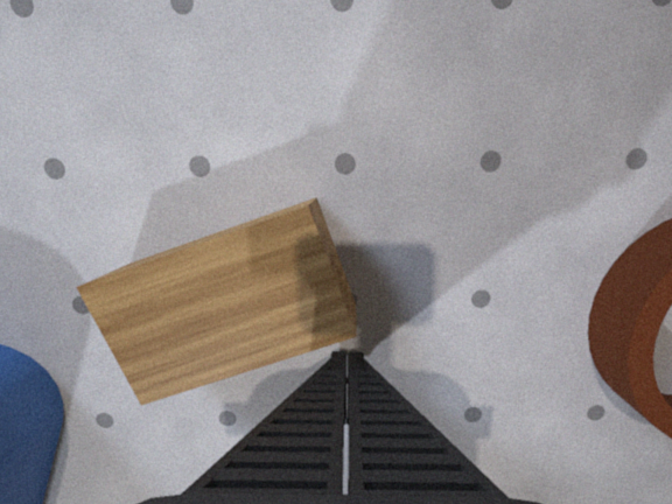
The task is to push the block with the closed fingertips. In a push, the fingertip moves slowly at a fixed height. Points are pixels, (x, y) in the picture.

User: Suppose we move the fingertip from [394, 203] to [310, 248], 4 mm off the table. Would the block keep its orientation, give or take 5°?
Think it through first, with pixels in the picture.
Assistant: In the picture, it goes mostly left.
The center of mass is at [233, 296]. Projected to the push's height, it's at [241, 286].
The push's line passes through the center of mass.
Pushing left, through the center of mass, slides it with almost no turn.
Answer: Yes
